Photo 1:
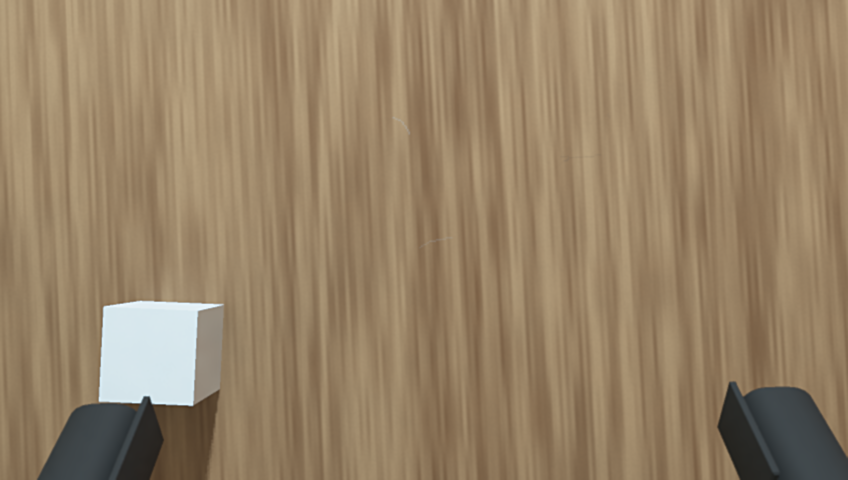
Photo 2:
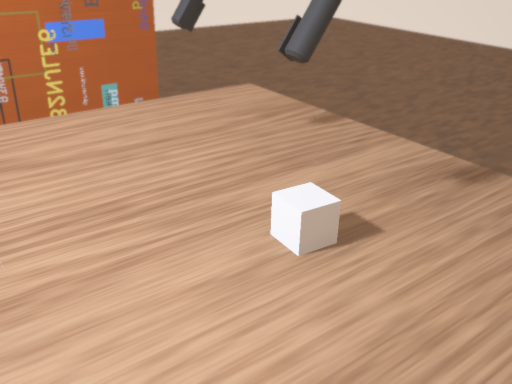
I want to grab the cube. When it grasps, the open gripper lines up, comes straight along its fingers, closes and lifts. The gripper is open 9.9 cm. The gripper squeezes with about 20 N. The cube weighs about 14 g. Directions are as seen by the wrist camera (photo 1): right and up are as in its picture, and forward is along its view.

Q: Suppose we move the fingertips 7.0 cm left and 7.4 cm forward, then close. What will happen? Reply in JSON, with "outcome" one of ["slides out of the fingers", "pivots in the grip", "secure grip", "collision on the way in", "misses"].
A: {"outcome": "secure grip"}

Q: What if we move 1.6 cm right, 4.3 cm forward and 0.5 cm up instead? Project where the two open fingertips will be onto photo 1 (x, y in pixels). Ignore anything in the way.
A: (289, 354) and (716, 344)

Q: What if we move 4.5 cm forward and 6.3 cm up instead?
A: (224, 103) and (646, 91)
